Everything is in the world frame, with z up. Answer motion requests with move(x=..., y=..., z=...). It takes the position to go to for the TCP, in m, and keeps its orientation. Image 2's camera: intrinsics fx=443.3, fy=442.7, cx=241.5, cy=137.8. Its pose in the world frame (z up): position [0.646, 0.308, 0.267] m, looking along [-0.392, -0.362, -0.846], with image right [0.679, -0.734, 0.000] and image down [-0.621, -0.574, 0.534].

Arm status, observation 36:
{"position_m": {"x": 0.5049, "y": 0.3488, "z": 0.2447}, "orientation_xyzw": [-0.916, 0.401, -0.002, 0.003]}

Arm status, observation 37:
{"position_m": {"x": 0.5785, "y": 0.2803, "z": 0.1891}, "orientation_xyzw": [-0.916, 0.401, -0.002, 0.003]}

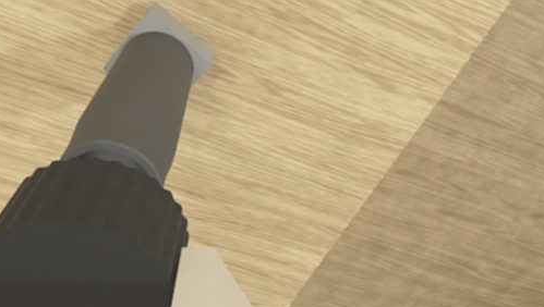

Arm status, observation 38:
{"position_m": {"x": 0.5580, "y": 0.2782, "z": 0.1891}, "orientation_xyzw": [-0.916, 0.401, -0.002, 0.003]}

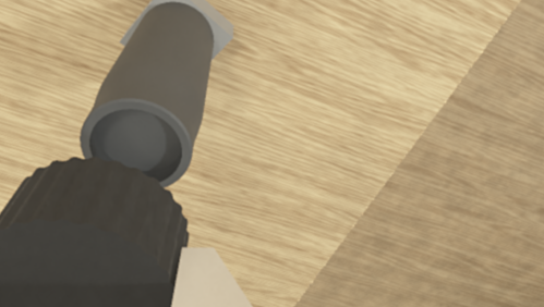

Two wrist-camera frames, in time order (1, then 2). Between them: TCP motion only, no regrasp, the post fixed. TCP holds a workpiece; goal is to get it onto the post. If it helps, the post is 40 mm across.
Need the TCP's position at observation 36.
{"x": 0.5049, "y": 0.3488, "z": 0.2447}
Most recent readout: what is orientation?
[-0.916, 0.401, -0.002, 0.003]
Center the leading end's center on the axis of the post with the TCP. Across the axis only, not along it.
move(x=0.5543, y=0.2755, z=0.1891)
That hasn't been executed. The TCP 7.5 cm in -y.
move(x=0.5580, y=0.2032, z=0.1891)
